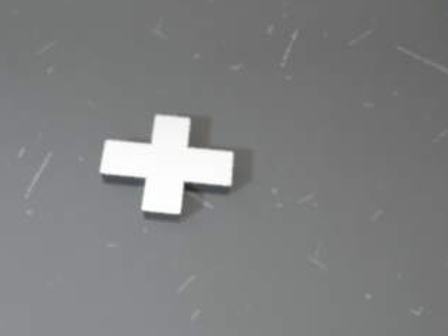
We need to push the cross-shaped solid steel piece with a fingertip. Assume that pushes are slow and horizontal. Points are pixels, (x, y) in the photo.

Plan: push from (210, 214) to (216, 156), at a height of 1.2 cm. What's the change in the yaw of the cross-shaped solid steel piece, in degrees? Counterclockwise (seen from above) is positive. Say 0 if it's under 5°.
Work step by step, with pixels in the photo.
In the photo, it goes mostly up.
The center of mass is at (167, 168).
The push's line passes right of the center of mass.
Pushing up, right of the center of mass, turns it counterclockwise.
Answer: 31
